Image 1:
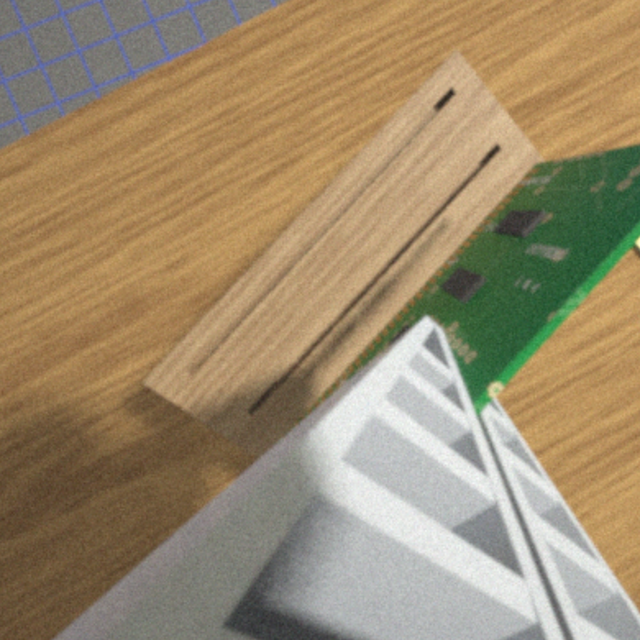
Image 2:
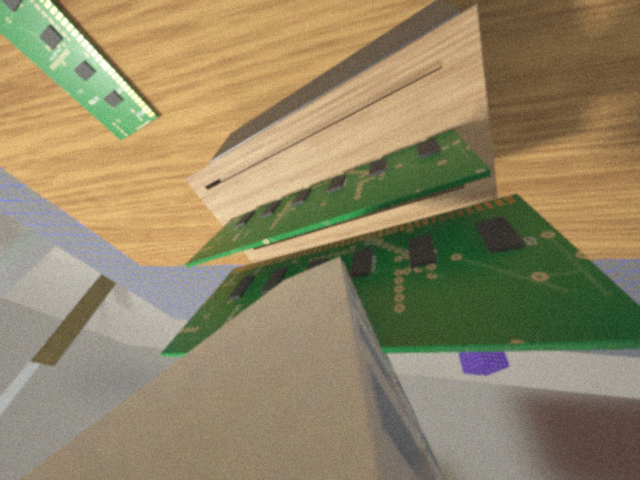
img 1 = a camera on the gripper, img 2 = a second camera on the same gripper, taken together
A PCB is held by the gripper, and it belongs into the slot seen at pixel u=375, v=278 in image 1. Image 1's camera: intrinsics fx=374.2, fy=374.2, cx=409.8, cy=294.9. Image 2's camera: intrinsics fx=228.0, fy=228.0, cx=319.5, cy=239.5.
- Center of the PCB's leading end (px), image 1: (383, 333)
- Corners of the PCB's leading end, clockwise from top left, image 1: (527, 171), (531, 177), (237, 495), (231, 492)
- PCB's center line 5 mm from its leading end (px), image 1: (387, 341)
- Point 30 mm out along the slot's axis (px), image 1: (396, 302)
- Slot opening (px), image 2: (335, 224)
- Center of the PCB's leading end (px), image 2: (335, 243)
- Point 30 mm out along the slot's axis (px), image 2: (318, 274)
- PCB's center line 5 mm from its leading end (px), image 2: (332, 252)
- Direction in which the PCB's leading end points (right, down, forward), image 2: [0.26, -0.55, 0.79]
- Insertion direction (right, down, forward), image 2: [0.23, -0.60, 0.77]
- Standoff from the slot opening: 21.7 mm
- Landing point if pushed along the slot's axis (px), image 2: (345, 210)
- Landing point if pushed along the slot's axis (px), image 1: (370, 309)

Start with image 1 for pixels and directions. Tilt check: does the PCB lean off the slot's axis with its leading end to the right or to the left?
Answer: Left

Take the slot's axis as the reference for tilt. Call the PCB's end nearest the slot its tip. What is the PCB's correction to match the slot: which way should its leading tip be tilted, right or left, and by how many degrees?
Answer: Right, 2 degrees

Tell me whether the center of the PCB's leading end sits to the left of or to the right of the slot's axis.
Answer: Left

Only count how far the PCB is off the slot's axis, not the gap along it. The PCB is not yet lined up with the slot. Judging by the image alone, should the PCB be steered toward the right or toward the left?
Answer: Toward the right

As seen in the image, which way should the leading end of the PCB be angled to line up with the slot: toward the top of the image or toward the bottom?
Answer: bottom

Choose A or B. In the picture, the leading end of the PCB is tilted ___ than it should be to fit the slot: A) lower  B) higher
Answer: B

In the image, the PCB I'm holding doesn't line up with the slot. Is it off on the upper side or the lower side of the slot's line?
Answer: lower

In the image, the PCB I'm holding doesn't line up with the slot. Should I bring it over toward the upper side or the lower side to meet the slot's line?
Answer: upper

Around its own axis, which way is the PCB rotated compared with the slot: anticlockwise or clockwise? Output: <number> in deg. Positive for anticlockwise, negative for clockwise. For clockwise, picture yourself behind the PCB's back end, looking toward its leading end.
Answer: 0

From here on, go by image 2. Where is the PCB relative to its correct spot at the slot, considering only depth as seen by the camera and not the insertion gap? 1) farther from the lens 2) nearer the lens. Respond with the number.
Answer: 2

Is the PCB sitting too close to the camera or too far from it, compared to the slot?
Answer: Too close

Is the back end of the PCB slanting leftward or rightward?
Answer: It slants leftward.

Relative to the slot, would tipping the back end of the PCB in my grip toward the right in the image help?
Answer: Yes
